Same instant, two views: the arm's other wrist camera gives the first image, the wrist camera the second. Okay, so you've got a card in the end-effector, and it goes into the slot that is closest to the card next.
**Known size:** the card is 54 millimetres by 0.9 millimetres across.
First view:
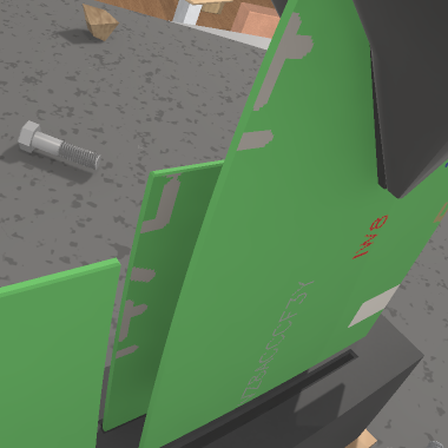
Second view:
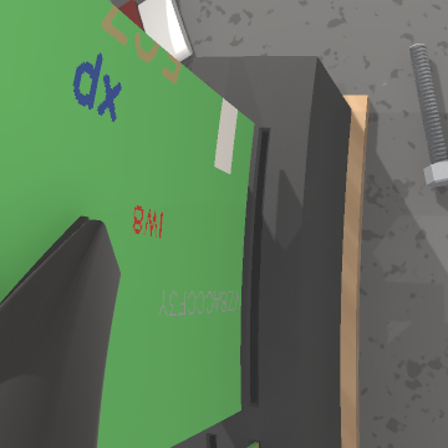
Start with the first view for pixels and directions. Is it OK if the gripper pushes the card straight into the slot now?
Yes. It's lined up and straight, so guide it straight in.
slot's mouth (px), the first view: (259, 408)
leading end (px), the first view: (269, 387)
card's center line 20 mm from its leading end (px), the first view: (308, 316)
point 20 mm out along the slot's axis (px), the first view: (294, 343)
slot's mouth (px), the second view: (254, 266)
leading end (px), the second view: (240, 266)
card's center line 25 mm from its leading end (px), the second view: (179, 259)
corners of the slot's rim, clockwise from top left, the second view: (261, 134), (267, 134), (256, 400), (249, 399)
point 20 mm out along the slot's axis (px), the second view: (212, 262)
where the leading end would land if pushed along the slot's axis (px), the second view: (253, 267)
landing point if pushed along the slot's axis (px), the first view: (258, 407)

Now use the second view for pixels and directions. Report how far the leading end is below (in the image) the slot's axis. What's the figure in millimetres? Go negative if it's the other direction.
+0.1
